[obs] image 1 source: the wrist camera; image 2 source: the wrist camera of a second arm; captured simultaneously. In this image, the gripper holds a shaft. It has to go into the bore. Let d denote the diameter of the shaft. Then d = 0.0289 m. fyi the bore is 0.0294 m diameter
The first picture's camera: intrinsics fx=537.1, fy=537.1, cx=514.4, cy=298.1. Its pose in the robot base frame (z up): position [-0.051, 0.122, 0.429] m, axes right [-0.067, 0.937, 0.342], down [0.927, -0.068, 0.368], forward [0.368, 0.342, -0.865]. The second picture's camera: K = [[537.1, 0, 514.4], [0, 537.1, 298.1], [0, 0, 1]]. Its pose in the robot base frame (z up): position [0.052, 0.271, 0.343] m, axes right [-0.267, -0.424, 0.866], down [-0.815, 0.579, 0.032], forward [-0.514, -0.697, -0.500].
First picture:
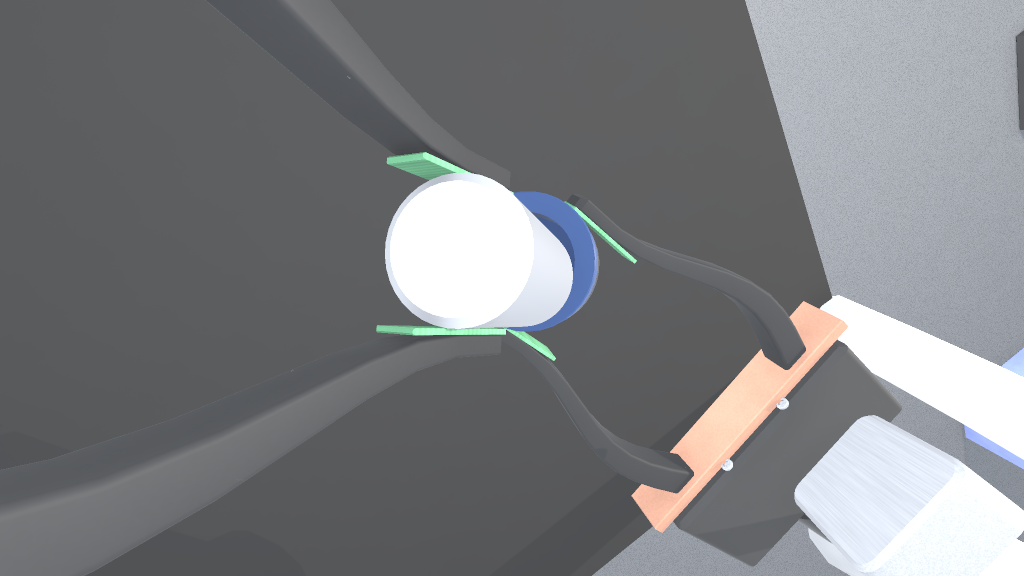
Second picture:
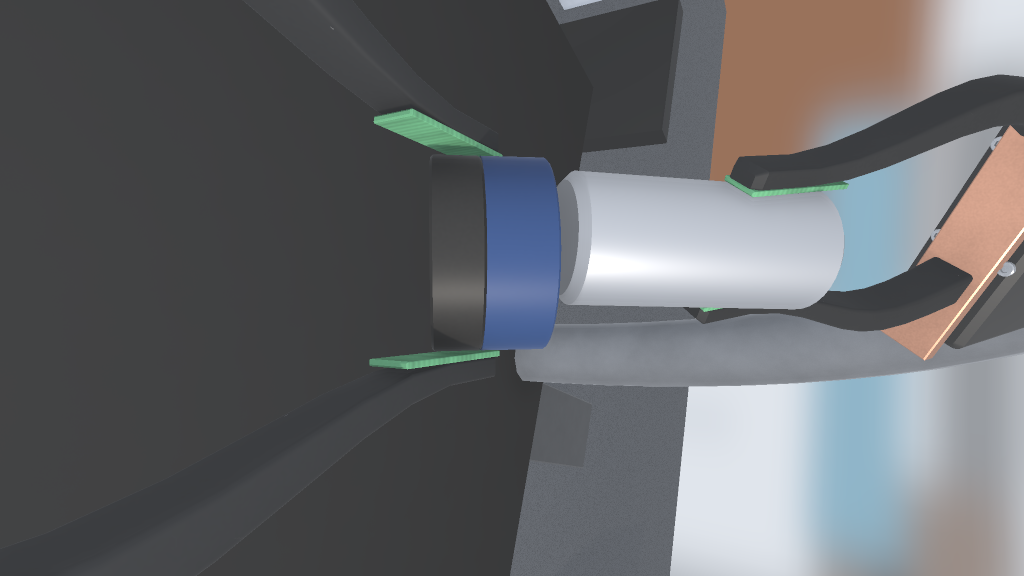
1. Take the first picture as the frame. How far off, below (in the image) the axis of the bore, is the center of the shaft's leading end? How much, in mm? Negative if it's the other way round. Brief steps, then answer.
Tip at [524, 276], bore at [525, 261]
Gap along the axis ≈ 3.8 mm
Pushed straight in, it lands at [526, 276]
Its miss has a component of 15.3 px toward the bottom of the picture
Scale that way ≈ 3.37 px/mm
Offset = 15.3 / 3.37 = 4.5 mm
Answer: 4.5
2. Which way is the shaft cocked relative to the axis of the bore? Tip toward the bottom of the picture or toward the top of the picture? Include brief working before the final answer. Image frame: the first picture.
Tip at [524, 276]
50 mm back along its center line: [471, 255]
If it were straight, that would be at [479, 272]
The difference has a component of 16.6 px toward the top of the picture
At about 5.03 px/mm, that's 16.6 / 5.03 = 3.3 mm
Its tail end leans asin(3.3 / 50) = 4° that way, so its tip points toward the bottom of the picture
Answer: down
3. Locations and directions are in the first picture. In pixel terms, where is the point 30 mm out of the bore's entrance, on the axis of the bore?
[503, 256]
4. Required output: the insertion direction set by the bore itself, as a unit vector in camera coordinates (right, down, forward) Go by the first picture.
[0.19, -0.02, 0.98]
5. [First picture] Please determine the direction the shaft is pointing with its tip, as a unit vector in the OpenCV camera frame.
[0.23, 0.04, 0.97]
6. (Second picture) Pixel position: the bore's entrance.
[540, 254]
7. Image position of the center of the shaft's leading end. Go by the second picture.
[560, 238]
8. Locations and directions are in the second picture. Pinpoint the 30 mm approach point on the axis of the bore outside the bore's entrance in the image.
[669, 254]
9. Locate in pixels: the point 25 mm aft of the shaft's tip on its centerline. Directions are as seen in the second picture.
[666, 242]
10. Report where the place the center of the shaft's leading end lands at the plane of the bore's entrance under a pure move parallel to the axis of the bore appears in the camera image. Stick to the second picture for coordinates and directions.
[543, 237]
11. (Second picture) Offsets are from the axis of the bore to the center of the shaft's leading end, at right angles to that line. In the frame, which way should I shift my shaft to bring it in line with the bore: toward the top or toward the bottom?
bottom
